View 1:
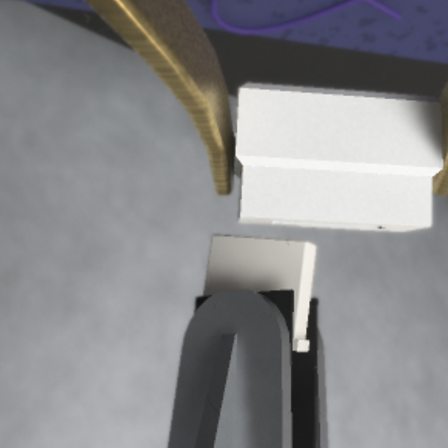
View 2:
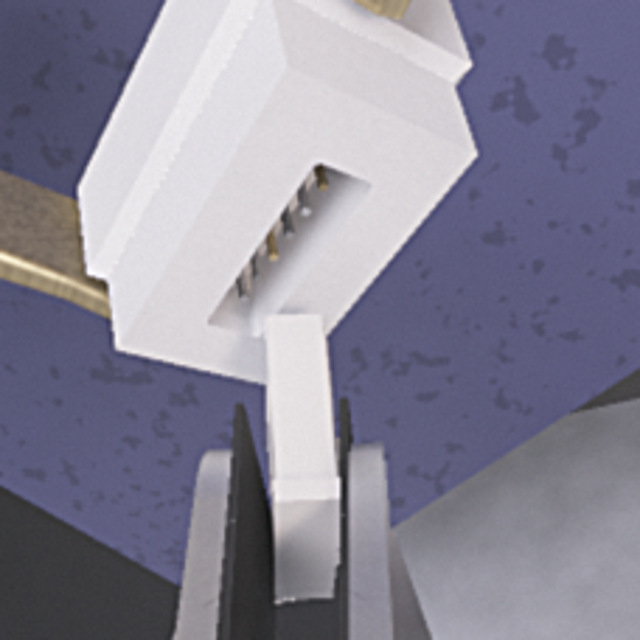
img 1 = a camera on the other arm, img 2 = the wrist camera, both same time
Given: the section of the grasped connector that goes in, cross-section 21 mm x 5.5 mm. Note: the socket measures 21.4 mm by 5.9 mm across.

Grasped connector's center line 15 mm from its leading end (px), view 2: x=303, y=506

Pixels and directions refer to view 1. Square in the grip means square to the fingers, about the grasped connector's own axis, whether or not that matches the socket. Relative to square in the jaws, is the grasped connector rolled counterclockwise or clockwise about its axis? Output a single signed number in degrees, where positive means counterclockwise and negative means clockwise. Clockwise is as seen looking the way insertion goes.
-8.3
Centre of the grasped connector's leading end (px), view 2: x=293, y=377
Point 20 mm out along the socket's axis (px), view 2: x=323, y=439

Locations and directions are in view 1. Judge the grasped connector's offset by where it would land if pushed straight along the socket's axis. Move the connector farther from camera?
No

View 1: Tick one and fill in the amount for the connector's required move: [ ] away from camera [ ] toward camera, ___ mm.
Toward camera, 5.8 mm
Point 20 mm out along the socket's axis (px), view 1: x=324, y=332

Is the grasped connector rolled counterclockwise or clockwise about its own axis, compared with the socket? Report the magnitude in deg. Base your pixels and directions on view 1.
Counterclockwise, 29.3 degrees
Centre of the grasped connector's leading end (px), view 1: x=263, y=239
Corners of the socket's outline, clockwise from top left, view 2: x=316, y=160, x=374, y=184, x=258, y=338, x=204, y=323
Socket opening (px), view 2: x=284, y=258
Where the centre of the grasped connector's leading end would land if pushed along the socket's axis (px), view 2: x=288, y=354

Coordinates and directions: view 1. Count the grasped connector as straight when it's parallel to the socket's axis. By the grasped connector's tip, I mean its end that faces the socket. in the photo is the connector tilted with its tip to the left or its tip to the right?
right

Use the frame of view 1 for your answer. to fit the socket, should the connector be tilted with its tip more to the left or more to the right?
left
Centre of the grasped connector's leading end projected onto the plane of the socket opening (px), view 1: x=264, y=224
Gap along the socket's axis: 3.0 mm

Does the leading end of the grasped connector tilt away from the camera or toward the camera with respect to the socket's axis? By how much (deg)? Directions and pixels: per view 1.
Away, 4.4 degrees
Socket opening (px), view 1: x=328, y=224
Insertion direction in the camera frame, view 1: [0.04, -0.99, 0.15]
